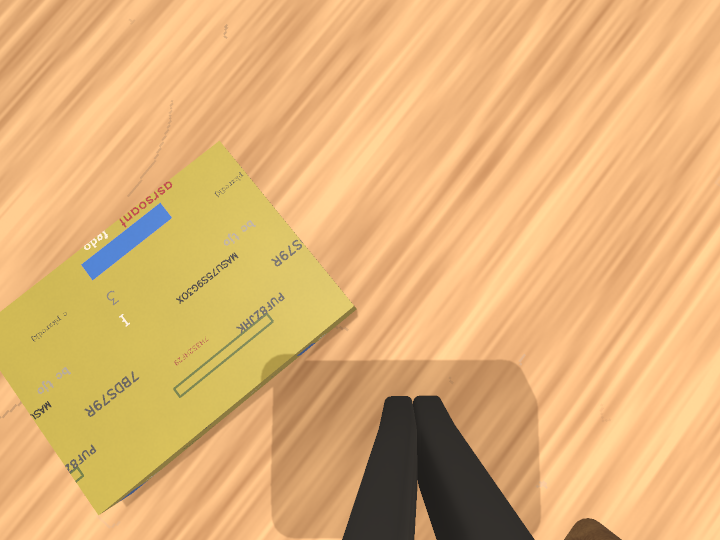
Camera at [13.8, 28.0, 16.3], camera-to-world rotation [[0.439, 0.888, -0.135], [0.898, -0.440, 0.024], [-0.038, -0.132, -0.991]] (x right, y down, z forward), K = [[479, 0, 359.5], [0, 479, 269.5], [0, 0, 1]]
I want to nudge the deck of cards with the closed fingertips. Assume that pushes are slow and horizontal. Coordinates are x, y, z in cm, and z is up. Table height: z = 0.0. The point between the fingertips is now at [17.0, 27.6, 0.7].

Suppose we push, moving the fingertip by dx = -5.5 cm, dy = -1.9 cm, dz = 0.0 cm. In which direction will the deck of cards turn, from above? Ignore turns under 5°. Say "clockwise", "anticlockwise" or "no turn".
anticlockwise

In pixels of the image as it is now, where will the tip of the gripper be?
[284, 299]

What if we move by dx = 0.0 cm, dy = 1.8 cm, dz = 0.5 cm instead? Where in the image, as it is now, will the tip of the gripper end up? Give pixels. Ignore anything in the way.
[466, 405]
